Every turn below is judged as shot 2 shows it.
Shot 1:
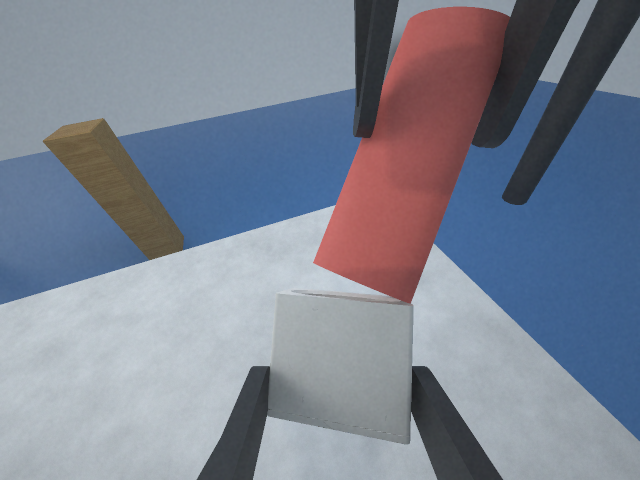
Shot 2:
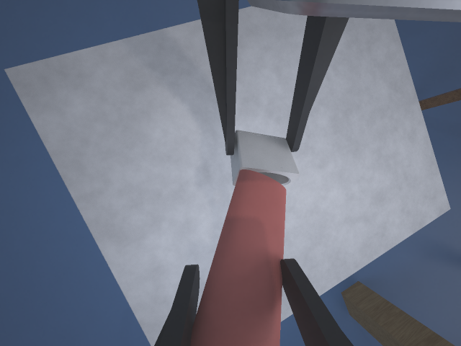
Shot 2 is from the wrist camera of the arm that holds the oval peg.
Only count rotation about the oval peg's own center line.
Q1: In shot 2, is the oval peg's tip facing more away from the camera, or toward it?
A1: Away
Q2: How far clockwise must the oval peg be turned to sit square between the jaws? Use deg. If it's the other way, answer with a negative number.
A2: -21
